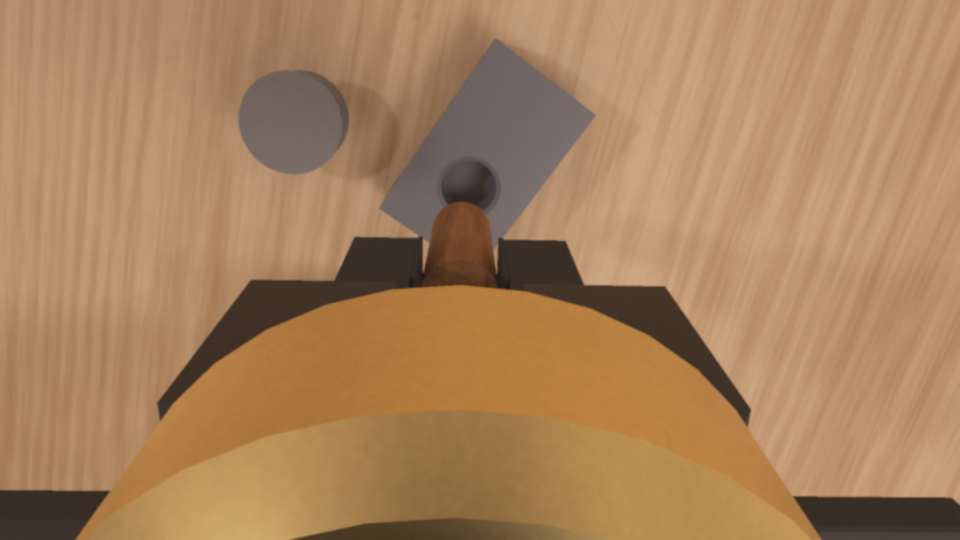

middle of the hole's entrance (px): x=468, y=188
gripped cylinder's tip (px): x=461, y=230
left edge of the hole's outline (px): x=441, y=188
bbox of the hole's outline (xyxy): [441, 160, 496, 215]
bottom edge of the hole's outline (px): x=468, y=215
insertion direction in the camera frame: [-0.02, -0.31, 0.95]
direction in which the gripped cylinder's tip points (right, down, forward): [-0.02, -0.28, 0.96]
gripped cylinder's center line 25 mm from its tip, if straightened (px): x=461, y=255
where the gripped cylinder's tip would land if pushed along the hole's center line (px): x=461, y=198
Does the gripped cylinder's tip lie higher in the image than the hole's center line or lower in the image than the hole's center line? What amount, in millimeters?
lower, 3 mm
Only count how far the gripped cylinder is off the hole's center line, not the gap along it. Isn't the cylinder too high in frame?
No
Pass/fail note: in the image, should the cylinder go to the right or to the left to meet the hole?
To the right
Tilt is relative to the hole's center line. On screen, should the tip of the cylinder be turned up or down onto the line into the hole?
up
